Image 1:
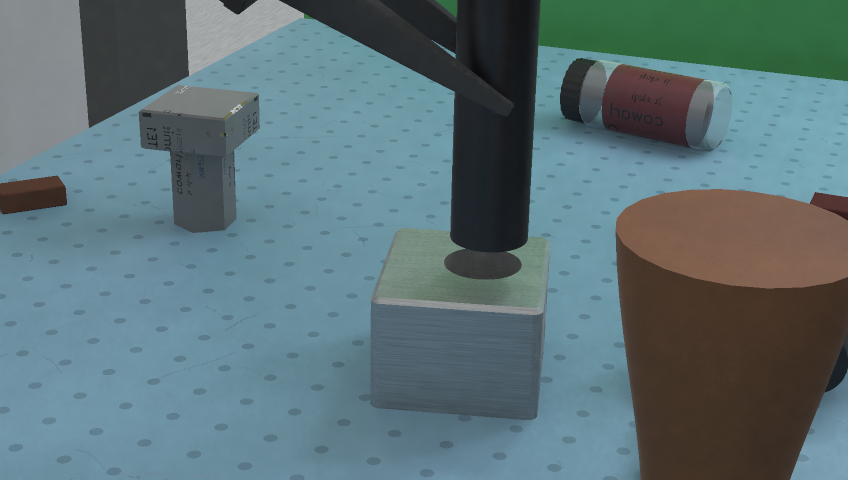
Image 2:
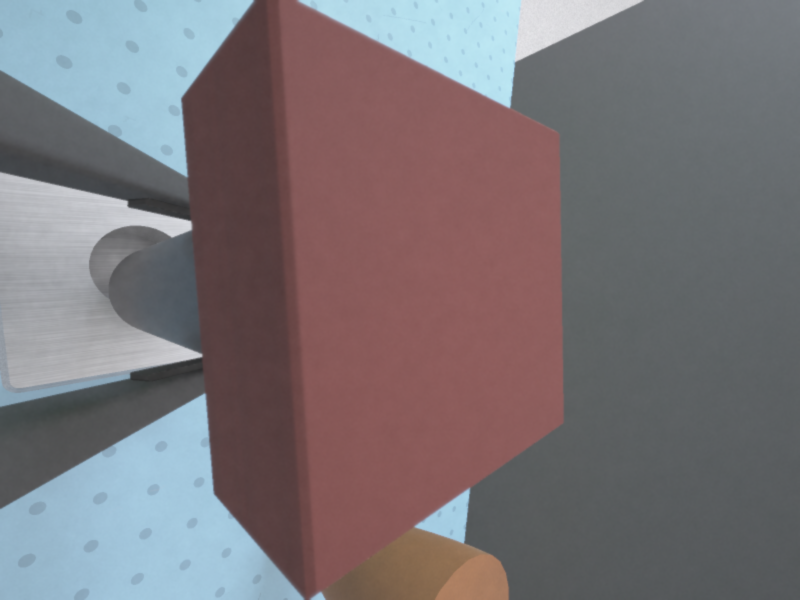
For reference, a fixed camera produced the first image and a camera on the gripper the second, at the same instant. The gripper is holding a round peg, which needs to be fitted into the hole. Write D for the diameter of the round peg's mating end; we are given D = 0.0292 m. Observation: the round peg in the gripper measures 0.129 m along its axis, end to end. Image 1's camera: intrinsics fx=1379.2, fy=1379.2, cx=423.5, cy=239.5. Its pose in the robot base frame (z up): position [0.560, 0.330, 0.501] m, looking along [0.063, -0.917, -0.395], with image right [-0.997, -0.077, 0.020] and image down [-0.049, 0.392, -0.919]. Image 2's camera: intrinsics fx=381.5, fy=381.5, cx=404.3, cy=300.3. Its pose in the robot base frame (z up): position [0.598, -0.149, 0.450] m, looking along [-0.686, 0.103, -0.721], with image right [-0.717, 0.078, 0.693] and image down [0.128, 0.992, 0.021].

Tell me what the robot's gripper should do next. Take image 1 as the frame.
Shift the round peg 1.9 mm to the left and 8.6 mm away from the viewer. Then slide it straight in.
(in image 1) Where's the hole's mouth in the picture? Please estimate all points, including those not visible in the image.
(482, 263)
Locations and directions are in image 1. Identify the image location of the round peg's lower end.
(488, 236)
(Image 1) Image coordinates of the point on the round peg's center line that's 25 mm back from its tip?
(491, 174)
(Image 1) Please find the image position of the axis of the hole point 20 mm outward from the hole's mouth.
(484, 215)
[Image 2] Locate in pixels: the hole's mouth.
(142, 267)
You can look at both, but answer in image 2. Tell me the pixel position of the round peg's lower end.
(162, 290)
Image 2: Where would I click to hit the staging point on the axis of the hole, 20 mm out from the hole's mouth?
(154, 264)
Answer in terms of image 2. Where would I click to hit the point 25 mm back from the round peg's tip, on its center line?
(182, 290)
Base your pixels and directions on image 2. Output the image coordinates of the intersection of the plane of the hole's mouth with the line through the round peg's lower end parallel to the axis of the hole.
(152, 290)
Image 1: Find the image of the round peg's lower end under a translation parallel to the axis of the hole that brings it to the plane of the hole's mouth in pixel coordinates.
(487, 272)
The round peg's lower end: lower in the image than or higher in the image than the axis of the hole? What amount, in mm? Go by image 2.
8.3 mm lower
